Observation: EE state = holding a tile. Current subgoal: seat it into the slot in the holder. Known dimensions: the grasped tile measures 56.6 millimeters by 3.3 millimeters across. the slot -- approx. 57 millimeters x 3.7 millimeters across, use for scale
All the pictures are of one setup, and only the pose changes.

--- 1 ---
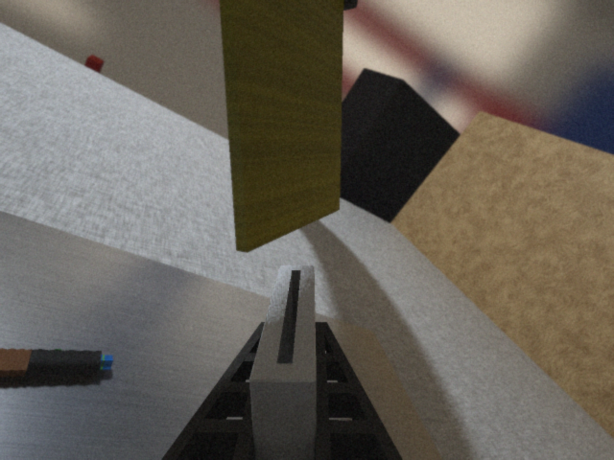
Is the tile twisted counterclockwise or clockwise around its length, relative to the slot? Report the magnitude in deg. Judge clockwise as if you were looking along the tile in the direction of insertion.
clockwise, 27.2°
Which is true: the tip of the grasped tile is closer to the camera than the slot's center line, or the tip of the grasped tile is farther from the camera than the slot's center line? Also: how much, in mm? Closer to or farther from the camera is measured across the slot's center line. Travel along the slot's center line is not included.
farther, 4.8 mm
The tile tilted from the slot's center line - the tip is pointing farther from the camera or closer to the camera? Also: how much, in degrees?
0.0°
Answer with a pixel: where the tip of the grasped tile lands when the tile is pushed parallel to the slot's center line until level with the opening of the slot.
(300, 296)

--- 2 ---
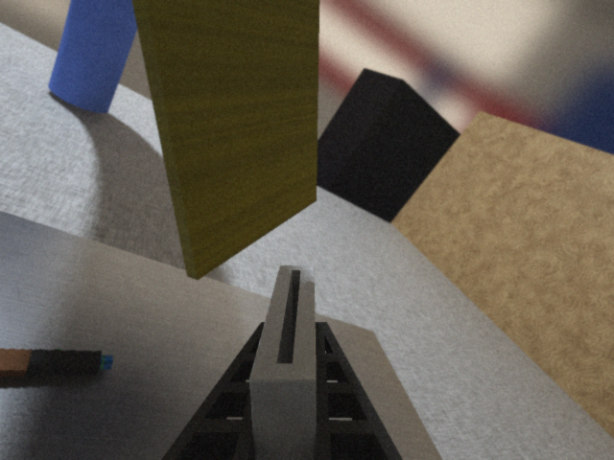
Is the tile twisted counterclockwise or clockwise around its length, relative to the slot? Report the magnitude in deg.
clockwise, 28.6°
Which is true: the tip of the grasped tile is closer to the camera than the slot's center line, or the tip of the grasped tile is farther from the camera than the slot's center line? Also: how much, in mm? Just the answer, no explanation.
closer, 0.2 mm
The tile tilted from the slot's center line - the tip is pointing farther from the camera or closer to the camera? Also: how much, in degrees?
farther, 11.4°
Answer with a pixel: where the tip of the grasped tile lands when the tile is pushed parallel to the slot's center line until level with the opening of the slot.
(269, 305)

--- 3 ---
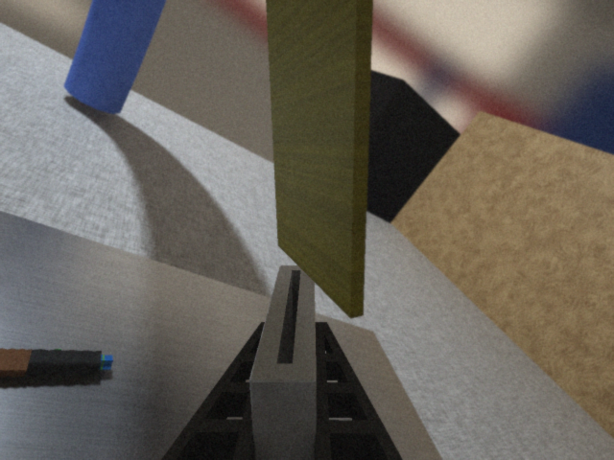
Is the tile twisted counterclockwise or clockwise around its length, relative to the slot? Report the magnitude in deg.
counterclockwise, 22.7°
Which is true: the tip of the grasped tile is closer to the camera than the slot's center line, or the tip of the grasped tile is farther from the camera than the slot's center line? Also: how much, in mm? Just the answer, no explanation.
closer, 1.0 mm
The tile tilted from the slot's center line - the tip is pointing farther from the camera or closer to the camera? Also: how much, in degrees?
farther, 0.9°
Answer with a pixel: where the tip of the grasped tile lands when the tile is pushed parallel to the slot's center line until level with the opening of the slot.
(309, 305)

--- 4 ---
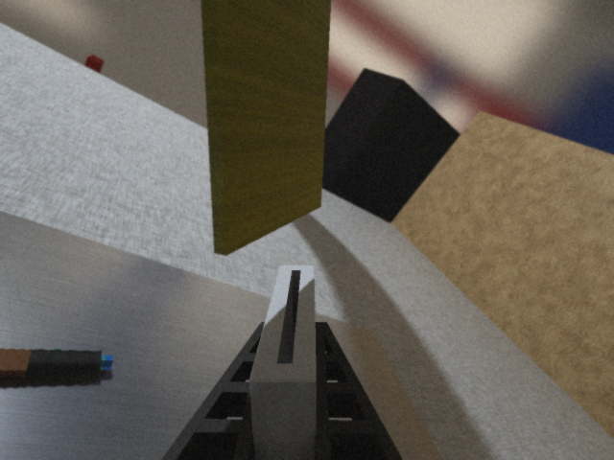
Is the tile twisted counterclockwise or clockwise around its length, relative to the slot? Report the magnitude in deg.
clockwise, 22.7°
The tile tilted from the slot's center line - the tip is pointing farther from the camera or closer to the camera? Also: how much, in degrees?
farther, 1.9°
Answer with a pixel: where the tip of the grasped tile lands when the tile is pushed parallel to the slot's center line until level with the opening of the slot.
(283, 304)

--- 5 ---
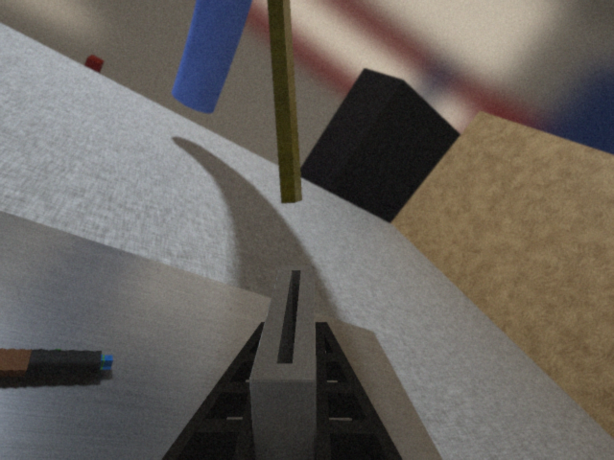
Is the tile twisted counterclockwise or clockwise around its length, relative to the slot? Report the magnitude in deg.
counterclockwise, 0.5°
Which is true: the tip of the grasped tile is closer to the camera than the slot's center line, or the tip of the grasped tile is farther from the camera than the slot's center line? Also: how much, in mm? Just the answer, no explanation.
farther, 8.0 mm
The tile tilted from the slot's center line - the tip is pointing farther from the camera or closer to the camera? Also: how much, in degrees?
closer, 9.3°
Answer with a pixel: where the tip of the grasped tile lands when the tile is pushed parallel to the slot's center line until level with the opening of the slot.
(296, 292)

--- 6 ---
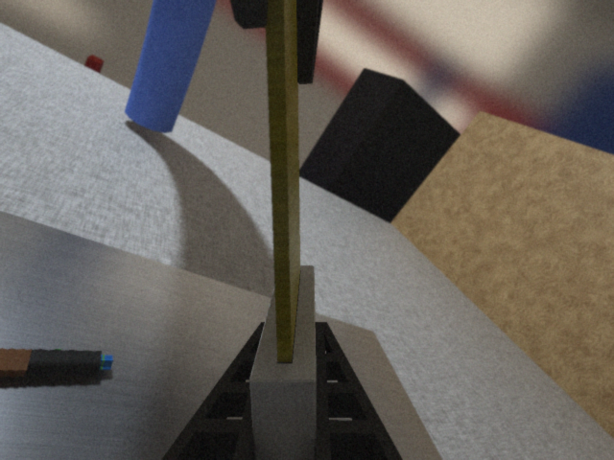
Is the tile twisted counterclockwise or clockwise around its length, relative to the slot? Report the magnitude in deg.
0.0°
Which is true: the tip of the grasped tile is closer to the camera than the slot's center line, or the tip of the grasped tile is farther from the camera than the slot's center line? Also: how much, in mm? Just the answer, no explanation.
farther, 0.1 mm
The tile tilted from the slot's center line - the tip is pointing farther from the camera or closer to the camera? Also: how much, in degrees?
0.0°
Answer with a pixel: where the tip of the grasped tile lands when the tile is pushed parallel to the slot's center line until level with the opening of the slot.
(292, 303)

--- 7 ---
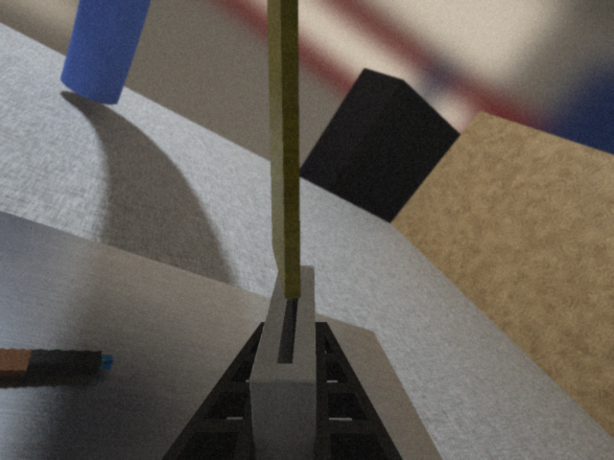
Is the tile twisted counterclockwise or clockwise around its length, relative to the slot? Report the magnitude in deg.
counterclockwise, 9.9°
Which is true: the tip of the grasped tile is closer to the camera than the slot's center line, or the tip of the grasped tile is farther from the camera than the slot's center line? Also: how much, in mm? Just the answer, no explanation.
closer, 1.7 mm
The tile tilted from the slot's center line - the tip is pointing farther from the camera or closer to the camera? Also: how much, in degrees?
closer, 6.9°
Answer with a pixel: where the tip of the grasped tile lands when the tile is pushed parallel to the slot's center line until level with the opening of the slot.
(283, 307)

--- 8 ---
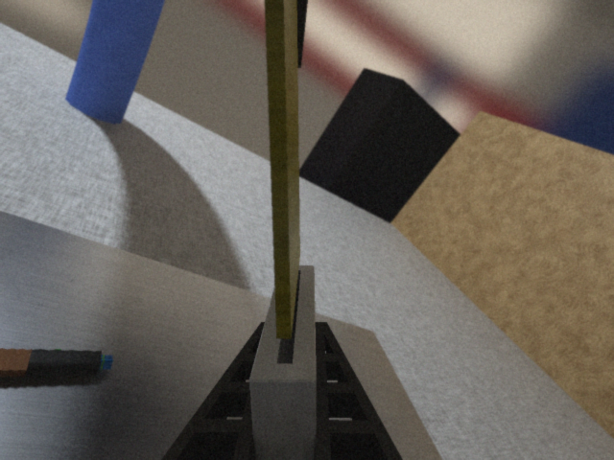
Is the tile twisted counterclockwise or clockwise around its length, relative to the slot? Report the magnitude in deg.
0.0°
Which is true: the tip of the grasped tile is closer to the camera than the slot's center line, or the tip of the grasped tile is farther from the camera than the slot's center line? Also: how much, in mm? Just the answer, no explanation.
0.0 mm
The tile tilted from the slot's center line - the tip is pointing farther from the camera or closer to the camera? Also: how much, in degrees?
0.0°
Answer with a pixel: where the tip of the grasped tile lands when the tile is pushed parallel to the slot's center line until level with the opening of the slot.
(292, 304)
